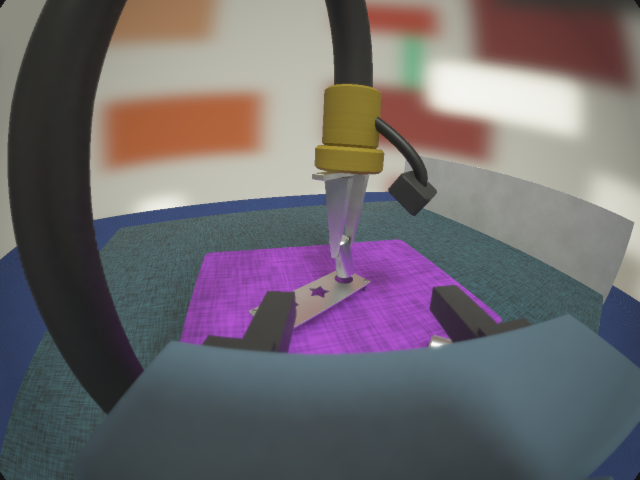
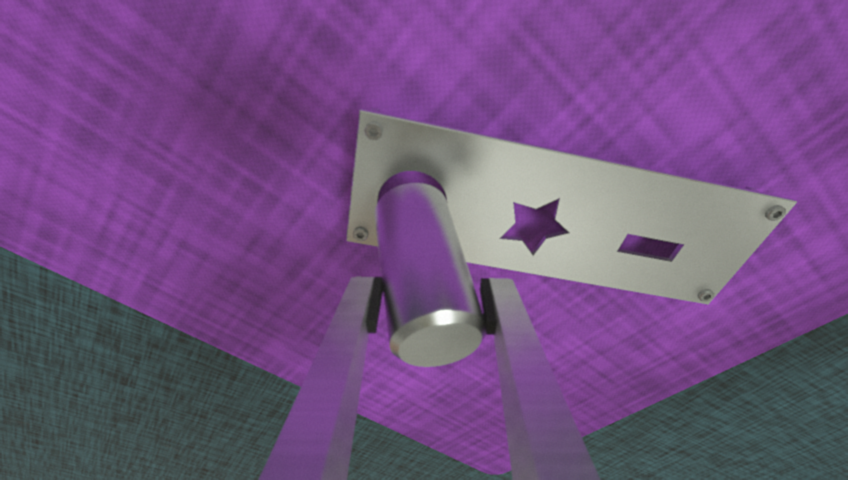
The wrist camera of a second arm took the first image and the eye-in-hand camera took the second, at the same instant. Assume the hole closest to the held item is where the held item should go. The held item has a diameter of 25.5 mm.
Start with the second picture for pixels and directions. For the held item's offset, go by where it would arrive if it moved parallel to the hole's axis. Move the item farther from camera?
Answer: Yes
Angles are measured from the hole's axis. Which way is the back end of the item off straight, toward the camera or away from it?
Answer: Away from the camera, by 10°.
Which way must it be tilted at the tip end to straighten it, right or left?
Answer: right
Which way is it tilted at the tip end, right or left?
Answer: left
